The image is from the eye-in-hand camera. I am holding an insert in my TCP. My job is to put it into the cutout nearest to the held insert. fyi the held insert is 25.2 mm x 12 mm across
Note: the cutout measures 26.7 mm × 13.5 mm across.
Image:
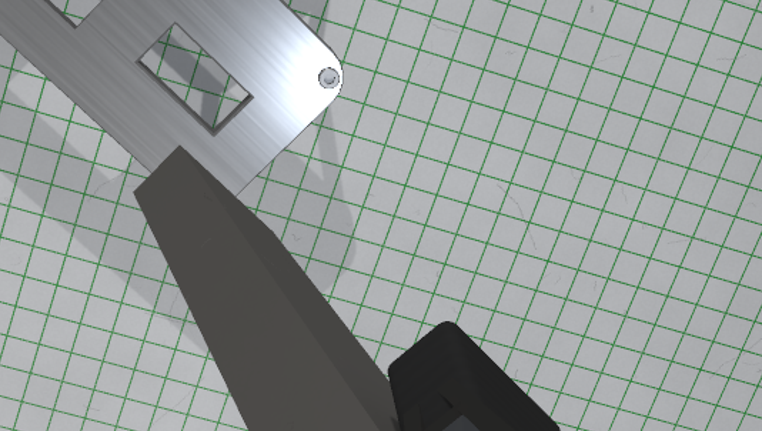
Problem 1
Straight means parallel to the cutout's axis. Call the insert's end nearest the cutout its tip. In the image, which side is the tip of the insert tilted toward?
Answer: Left

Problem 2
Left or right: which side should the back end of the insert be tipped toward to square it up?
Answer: Left

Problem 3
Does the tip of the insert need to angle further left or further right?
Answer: Further right

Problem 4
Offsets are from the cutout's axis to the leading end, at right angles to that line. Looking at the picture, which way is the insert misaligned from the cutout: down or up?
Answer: Down

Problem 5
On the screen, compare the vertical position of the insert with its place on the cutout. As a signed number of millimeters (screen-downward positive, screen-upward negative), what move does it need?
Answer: -5.9 mm

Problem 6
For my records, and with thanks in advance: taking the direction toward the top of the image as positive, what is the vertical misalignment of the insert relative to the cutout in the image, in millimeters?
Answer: -5.9 mm

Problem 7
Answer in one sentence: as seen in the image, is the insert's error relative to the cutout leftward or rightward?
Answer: Its error is rightward.
